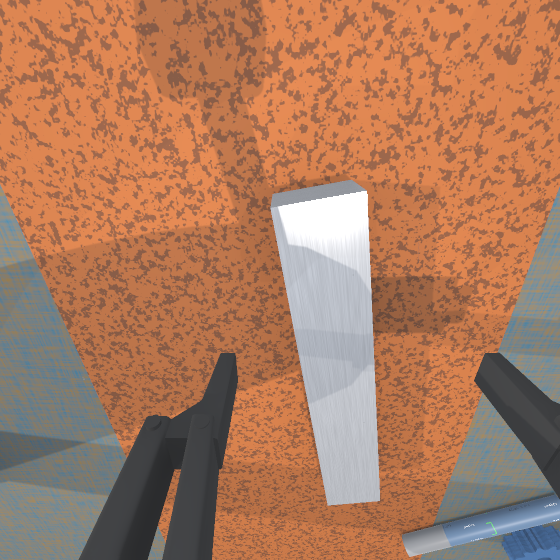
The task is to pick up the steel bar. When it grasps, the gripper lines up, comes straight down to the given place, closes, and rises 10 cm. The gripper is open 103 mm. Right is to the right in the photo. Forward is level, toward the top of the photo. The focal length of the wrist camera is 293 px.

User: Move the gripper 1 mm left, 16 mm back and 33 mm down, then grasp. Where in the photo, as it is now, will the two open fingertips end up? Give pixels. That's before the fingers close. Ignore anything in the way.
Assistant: (245, 346) and (433, 346)

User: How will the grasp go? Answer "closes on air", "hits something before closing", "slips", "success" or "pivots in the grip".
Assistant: pivots in the grip
